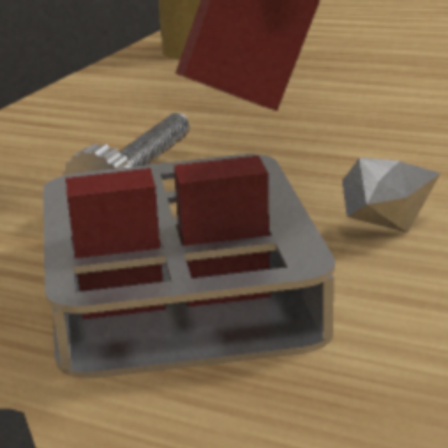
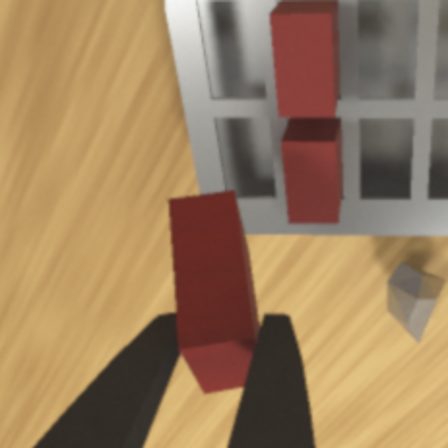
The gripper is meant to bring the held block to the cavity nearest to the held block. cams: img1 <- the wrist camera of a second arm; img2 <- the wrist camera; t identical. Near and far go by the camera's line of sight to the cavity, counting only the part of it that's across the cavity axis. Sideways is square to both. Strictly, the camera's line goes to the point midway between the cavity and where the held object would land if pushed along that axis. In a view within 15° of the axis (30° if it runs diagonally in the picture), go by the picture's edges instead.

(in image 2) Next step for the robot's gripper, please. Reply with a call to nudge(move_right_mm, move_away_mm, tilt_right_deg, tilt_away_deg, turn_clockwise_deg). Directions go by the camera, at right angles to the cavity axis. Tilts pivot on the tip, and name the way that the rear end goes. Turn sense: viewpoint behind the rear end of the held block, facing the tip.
nudge(0.8, 0.7, -24, -17, 0)
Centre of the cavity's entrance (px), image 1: (234, 260)
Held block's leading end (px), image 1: (225, 92)
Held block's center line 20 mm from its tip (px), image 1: (252, 18)
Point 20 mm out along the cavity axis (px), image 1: (232, 197)
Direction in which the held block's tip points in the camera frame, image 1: [-0.33, 0.89, 0.30]
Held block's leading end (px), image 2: (211, 226)
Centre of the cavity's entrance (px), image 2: (246, 160)
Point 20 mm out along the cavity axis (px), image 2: (235, 184)
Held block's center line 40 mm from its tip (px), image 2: (226, 359)
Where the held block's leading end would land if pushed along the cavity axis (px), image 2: (245, 157)
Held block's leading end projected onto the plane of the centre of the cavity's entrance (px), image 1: (231, 261)
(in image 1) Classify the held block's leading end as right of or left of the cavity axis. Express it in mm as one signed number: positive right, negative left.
-1
